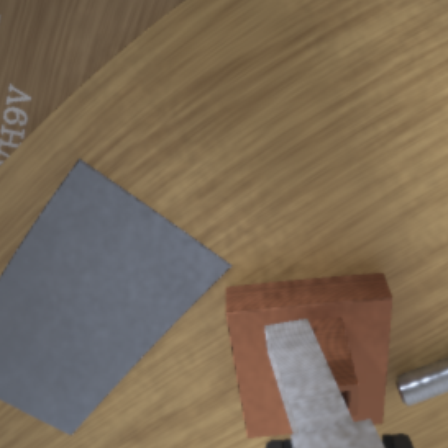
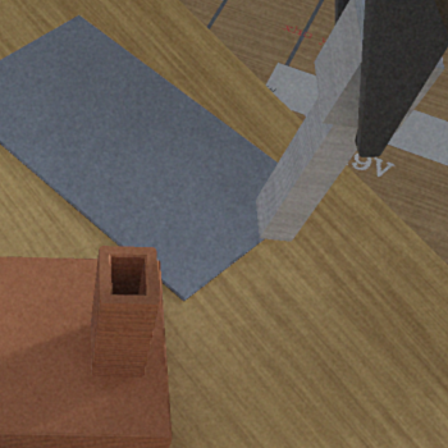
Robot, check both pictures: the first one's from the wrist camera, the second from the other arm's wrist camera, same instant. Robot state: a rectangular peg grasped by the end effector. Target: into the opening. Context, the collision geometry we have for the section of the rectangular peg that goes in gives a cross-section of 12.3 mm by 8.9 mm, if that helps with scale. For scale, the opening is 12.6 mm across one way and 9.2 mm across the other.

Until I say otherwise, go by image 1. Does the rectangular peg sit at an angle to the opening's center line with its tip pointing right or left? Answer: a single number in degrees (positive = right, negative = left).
-8
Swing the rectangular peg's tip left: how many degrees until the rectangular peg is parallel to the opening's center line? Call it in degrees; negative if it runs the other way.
-8
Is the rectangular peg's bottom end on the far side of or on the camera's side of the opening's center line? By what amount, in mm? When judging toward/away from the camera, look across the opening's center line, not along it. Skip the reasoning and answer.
39.6 mm to the camera's side
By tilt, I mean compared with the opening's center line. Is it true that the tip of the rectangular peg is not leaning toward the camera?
Yes
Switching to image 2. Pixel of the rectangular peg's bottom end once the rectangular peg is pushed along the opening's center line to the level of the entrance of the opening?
(266, 239)
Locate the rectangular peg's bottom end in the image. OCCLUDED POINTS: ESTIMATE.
(272, 221)
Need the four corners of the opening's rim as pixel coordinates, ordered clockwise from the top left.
(110, 255), (144, 256), (147, 294), (112, 293)
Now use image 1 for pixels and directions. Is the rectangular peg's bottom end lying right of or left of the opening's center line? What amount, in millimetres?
10.3 mm left
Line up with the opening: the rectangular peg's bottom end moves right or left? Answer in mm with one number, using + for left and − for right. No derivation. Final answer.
-10.3
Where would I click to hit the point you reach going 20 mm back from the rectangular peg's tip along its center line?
(301, 373)
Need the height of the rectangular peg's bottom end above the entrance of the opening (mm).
7.5
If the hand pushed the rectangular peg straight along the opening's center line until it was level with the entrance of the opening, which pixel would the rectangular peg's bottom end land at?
(284, 318)
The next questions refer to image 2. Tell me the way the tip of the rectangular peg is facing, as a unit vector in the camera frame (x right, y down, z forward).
[-0.16, 0.43, 0.89]
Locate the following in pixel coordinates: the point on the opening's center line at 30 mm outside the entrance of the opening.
(140, 199)
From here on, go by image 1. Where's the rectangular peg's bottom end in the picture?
(286, 334)
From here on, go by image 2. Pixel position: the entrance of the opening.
(128, 274)
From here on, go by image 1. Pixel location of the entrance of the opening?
(331, 403)
